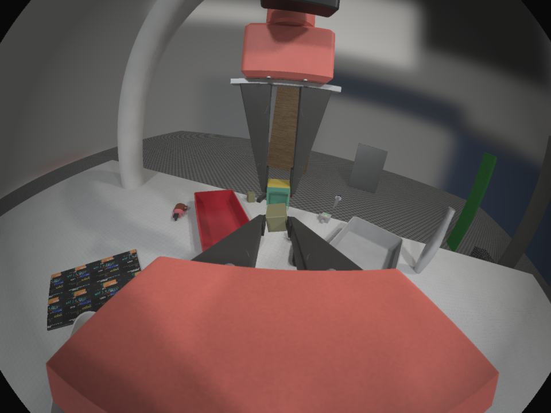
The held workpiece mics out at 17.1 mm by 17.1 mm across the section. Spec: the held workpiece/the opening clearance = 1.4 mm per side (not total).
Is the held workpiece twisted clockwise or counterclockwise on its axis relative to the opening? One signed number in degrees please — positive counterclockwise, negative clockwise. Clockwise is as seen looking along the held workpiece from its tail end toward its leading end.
12

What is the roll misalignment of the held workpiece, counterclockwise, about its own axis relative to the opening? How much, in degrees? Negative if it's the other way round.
12

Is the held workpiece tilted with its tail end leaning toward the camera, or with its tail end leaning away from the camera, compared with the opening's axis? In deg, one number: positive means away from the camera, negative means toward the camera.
-3

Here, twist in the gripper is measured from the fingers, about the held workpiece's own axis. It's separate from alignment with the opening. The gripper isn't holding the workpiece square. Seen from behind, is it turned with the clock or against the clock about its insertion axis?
It's turned against the clock.

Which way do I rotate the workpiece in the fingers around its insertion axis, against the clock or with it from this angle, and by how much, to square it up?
With the clock, 12°
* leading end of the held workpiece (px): [277, 210]
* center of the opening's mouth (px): [277, 201]
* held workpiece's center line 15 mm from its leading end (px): [276, 220]
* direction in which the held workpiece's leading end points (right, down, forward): [0.07, -0.55, 0.83]
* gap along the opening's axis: 18.4 mm
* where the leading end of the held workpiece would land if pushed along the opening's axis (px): [278, 200]
